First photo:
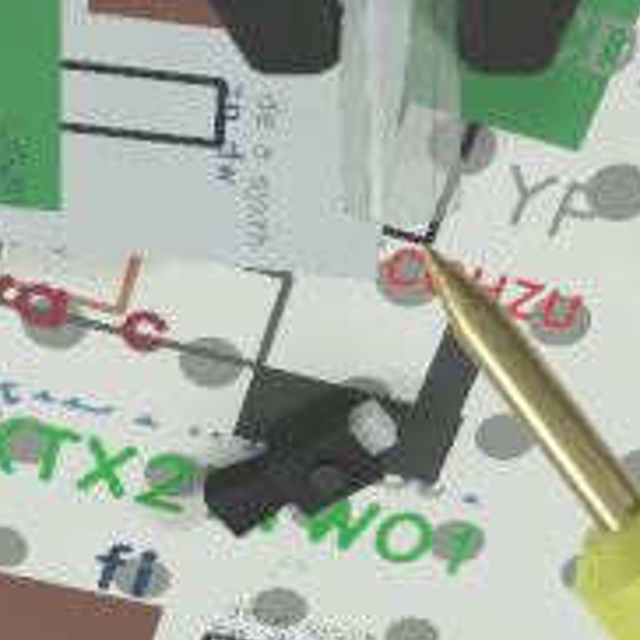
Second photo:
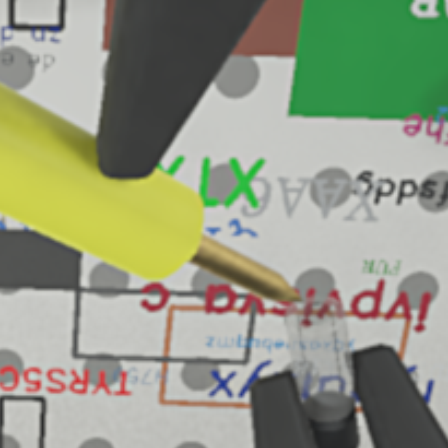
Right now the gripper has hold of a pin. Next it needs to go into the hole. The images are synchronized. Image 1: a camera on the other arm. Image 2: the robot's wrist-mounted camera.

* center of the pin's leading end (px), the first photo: (425, 247)
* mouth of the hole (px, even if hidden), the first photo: (402, 211)
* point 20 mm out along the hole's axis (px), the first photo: (408, 528)
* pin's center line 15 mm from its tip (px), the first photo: (578, 453)
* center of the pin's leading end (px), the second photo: (300, 300)
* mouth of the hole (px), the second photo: (314, 313)
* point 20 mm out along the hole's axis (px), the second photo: (293, 169)
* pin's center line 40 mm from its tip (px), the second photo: (22, 161)
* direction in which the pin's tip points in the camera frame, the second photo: [0.79, 0.31, 0.54]
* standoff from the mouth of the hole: 2.3 mm
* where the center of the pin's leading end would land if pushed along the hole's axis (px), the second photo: (302, 315)
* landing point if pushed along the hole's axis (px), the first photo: (424, 209)

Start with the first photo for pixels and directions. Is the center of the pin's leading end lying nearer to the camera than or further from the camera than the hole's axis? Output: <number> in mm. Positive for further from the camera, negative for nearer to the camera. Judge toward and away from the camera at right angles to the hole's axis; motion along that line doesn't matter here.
0.2

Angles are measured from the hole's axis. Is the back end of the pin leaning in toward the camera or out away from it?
toward

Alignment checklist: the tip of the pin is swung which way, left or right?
left

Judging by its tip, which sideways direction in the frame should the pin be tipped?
Right

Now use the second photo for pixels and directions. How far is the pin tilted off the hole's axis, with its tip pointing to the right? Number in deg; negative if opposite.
33.0

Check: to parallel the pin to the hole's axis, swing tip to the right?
no
